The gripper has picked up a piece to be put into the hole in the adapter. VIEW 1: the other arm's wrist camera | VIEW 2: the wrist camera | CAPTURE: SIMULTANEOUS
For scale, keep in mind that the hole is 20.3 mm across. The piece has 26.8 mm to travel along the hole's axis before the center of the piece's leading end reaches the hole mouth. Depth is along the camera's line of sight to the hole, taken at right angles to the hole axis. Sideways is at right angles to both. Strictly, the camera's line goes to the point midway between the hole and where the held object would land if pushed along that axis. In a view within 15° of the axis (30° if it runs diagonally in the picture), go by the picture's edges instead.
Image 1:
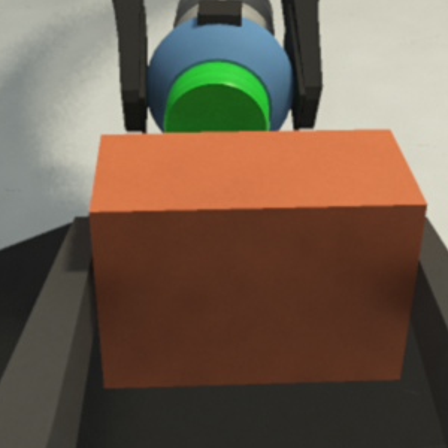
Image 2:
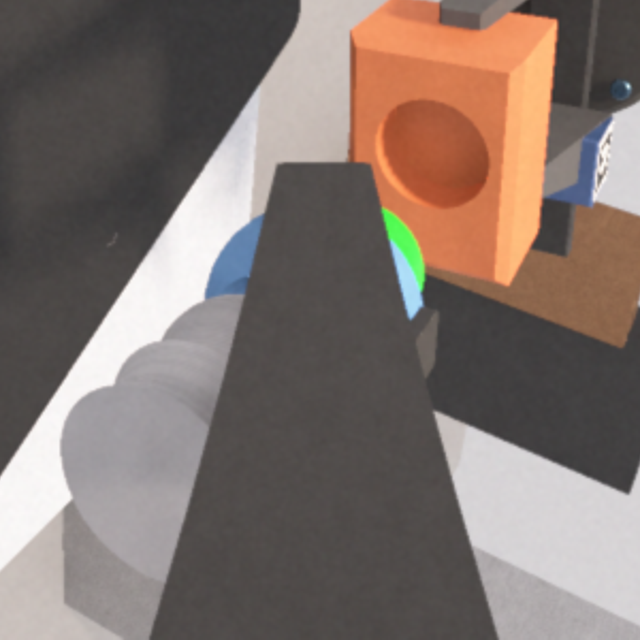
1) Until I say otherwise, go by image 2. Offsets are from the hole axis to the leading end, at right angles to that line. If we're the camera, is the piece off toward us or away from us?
away from us
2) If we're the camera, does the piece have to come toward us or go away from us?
toward us
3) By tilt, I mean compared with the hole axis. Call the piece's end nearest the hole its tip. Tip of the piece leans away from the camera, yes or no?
Yes
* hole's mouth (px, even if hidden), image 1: (256, 205)
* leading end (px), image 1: (216, 129)
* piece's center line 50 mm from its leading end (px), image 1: (223, 28)
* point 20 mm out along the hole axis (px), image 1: (246, 142)
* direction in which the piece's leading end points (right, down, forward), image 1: [-0.05, 0.49, -0.87]
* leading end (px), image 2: (363, 258)
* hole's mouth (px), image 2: (431, 155)
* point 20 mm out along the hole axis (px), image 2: (386, 209)
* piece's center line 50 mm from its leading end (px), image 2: (185, 452)
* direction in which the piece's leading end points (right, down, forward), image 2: [0.42, -0.28, 0.86]
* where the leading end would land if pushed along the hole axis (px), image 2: (425, 180)
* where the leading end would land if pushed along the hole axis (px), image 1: (224, 210)
